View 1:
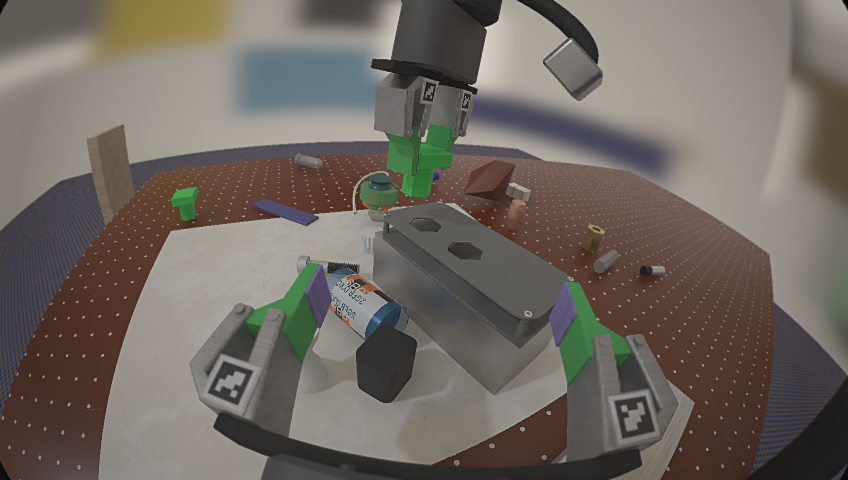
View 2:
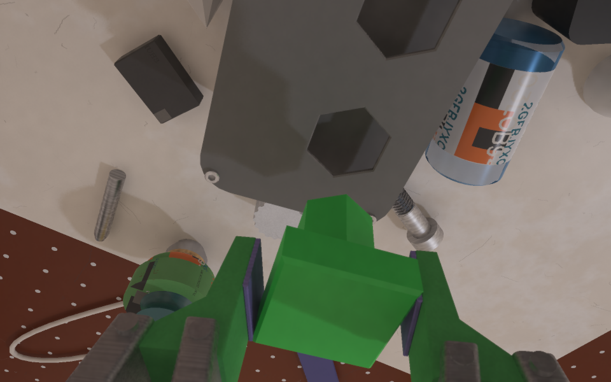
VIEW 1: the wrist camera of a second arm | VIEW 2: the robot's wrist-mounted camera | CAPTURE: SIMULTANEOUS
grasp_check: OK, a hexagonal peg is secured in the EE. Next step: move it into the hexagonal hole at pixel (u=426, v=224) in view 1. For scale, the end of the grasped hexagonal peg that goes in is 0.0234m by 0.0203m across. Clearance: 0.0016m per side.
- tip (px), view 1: (415, 193)
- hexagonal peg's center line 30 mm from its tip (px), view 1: (421, 157)
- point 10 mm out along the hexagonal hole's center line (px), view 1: (427, 212)
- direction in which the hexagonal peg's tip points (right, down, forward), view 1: [-0.16, 0.87, 0.46]
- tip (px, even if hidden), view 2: (334, 220)
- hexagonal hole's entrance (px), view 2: (347, 144)
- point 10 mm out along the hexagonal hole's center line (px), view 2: (349, 161)
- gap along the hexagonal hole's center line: 19.8 mm
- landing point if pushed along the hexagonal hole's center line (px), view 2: (333, 182)
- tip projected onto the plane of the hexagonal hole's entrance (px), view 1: (413, 216)

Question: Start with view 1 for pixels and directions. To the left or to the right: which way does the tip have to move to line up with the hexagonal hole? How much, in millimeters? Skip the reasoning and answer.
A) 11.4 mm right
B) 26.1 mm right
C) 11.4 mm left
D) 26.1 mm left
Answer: A

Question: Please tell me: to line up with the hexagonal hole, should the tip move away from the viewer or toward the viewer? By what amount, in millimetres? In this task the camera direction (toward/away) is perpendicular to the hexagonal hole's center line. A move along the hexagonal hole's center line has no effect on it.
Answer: toward, 11.2 mm

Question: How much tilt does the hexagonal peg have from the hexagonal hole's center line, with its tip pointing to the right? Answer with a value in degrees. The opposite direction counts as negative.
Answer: -1.7

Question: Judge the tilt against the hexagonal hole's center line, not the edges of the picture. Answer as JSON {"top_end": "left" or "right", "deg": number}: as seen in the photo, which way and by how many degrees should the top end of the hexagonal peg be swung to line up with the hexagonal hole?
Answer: {"top_end": "left", "deg": 1.7}

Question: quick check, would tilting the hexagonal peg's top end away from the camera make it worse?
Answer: yes

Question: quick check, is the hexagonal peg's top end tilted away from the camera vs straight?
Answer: yes

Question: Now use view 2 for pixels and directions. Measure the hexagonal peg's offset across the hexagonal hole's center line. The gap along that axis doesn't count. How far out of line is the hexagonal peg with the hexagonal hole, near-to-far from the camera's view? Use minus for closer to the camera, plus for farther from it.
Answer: +15.0 mm

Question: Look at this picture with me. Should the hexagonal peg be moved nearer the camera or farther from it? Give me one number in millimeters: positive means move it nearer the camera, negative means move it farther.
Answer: +15.0 mm
